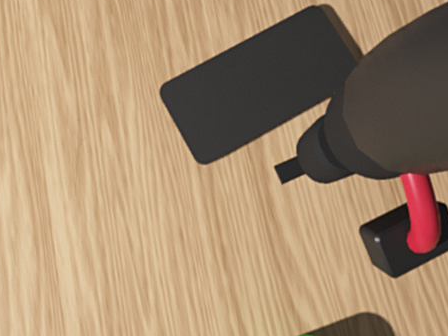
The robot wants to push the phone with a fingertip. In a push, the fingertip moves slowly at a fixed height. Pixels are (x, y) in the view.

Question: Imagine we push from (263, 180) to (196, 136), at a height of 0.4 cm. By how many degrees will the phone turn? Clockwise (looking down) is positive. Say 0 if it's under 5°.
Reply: 17
